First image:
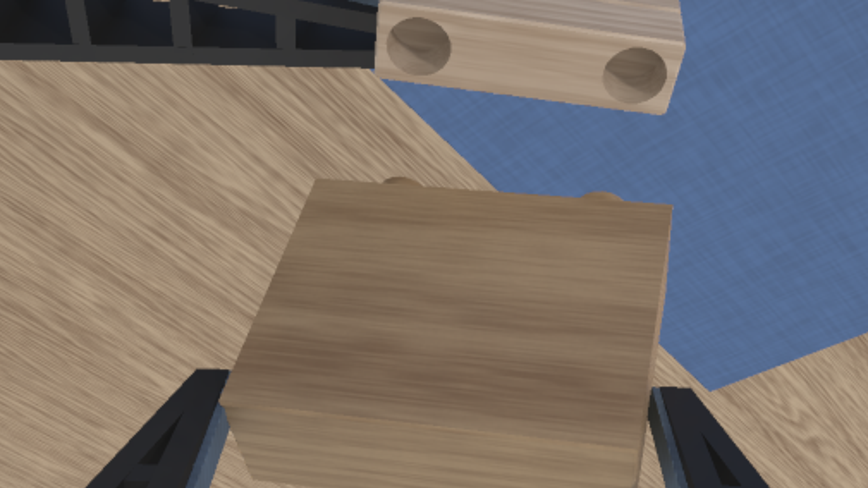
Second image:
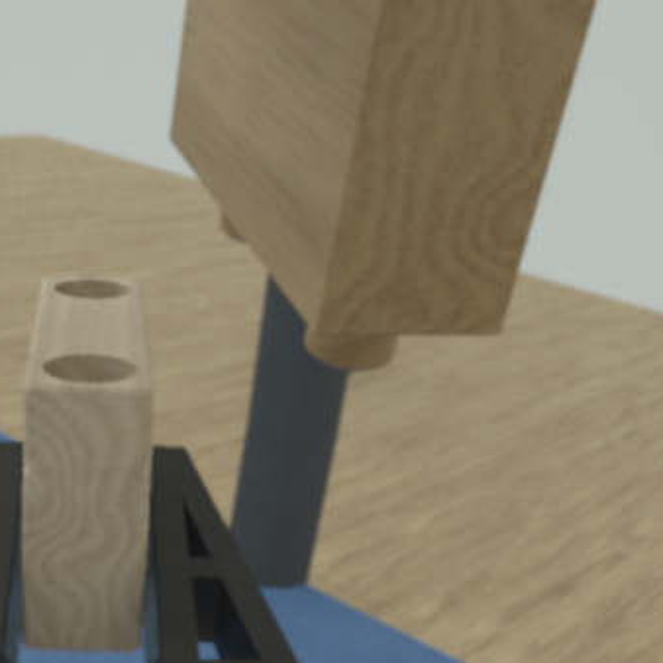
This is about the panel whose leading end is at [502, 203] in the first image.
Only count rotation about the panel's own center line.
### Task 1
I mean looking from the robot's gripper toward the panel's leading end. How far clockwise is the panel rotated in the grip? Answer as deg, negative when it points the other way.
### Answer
-7

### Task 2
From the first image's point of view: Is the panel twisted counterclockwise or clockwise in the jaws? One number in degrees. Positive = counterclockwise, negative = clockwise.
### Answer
+7
